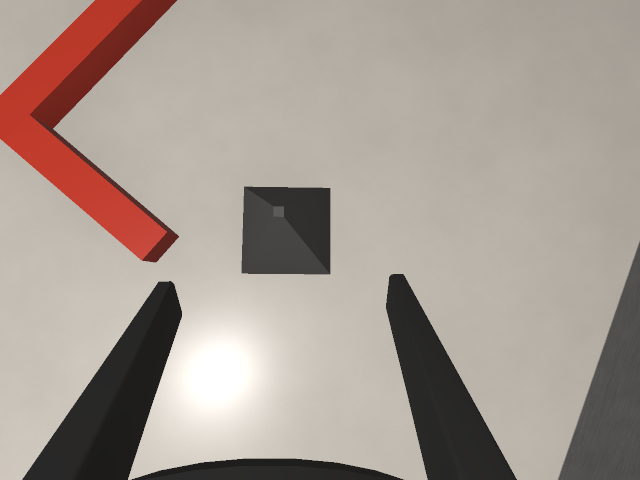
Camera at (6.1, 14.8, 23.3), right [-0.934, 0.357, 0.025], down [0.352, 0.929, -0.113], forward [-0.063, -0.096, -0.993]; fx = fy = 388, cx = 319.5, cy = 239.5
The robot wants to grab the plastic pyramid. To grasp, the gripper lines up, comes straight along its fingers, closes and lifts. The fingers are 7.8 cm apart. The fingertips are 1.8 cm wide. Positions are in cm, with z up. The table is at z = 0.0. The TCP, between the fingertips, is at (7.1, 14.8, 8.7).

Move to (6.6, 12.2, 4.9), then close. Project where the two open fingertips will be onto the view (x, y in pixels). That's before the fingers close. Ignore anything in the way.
(199, 239) and (362, 235)

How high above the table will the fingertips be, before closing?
4.9 cm

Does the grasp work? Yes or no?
No

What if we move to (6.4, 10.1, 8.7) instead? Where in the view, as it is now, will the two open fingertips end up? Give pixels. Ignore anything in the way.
(156, 174) and (359, 170)

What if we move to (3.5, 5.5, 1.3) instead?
(228, 121) and (360, 119)

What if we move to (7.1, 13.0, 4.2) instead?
(196, 259) and (355, 254)

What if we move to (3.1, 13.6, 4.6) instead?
(279, 242) and (438, 237)

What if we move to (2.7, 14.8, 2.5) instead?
(296, 263) and (441, 259)

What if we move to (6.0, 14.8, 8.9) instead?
(207, 286) and (418, 279)

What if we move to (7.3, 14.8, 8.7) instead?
(173, 299) and (383, 292)

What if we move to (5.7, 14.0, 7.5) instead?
(217, 265) and (407, 259)
